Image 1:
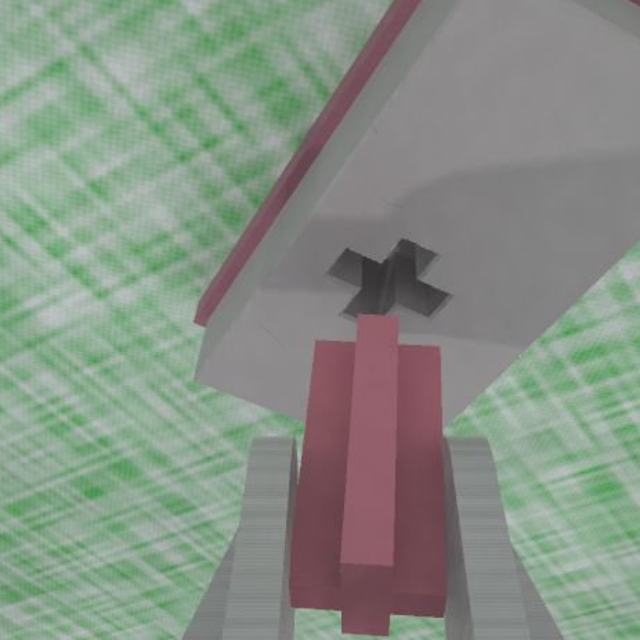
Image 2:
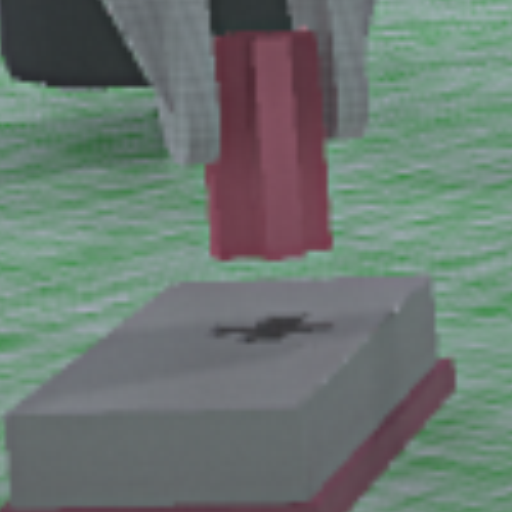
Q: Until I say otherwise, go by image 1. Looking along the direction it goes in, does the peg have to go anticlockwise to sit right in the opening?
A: No

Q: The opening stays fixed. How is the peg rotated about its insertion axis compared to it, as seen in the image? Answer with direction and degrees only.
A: counterclockwise 29 degrees

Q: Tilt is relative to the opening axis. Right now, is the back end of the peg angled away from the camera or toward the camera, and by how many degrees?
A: Away from the camera, 3 degrees

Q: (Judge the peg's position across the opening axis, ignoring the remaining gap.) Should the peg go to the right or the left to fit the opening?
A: It should go to the right.

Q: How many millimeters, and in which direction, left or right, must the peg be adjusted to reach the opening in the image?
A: 1.6 mm, right

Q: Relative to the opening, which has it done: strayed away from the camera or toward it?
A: away
